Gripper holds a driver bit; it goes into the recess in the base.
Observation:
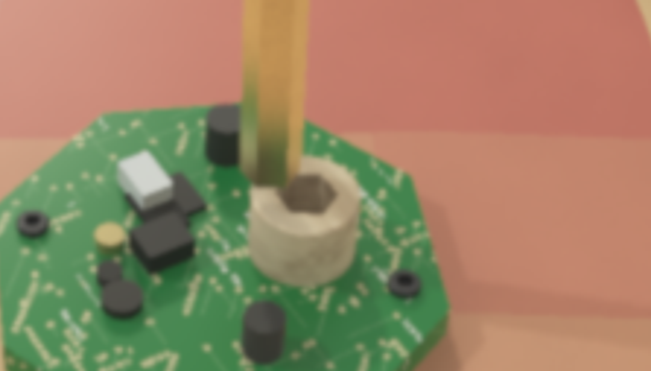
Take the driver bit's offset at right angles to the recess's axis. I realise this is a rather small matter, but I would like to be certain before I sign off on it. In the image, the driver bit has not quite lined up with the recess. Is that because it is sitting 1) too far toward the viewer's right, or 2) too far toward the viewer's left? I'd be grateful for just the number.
2

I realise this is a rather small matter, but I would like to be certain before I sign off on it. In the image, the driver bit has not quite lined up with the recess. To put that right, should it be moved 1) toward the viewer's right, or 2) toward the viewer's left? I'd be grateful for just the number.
1

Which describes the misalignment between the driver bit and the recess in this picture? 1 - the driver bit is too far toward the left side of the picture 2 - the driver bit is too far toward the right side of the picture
1

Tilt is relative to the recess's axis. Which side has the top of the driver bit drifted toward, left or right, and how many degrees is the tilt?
Left, 2°

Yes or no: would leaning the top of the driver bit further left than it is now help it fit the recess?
no

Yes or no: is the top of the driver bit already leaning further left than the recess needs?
yes
